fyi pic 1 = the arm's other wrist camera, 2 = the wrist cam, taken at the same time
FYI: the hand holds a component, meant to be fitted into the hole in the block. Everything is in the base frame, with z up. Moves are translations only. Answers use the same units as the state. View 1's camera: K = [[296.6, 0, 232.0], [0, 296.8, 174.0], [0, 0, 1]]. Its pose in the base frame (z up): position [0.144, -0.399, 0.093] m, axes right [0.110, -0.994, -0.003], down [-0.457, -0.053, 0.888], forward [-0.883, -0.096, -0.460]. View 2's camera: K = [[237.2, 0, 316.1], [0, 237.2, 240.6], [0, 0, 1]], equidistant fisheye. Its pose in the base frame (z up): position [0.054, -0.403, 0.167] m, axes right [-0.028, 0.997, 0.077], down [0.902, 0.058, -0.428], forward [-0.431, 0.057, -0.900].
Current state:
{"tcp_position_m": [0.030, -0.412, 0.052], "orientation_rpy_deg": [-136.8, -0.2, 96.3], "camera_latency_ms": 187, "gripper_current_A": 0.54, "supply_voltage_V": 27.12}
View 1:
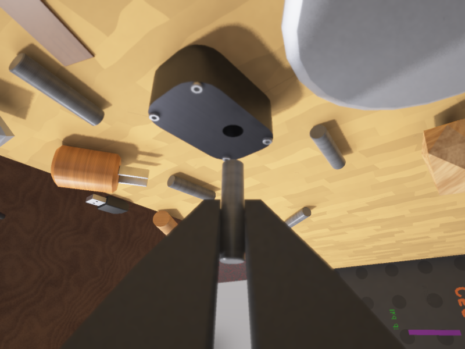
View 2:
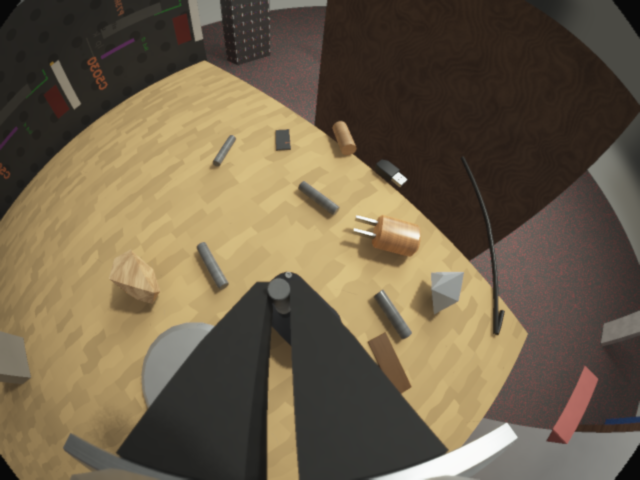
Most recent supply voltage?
27.12 V
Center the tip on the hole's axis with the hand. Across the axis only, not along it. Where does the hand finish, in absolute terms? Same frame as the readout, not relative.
[0.030, -0.412, 0.052]
